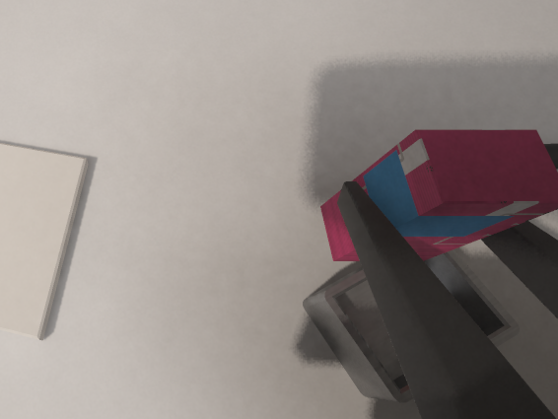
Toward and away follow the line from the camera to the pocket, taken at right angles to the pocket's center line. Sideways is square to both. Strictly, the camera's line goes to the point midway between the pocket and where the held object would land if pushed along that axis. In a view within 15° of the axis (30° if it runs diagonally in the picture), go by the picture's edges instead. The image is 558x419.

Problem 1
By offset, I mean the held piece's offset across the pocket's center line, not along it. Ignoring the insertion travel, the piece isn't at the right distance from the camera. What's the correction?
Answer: Move it farther from the camera.

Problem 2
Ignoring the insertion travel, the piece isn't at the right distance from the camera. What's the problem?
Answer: It's too close to the camera.

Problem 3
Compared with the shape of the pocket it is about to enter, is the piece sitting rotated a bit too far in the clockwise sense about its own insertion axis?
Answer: Yes

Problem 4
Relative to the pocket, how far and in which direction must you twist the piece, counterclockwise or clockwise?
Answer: Twist it 26° counterclockwise.

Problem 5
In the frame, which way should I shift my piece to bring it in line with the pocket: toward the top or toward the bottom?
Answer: bottom

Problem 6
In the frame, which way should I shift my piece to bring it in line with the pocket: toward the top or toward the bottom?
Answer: bottom

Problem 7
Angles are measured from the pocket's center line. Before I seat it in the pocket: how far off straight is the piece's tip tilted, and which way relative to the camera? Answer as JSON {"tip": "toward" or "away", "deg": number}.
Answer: {"tip": "toward", "deg": 6}
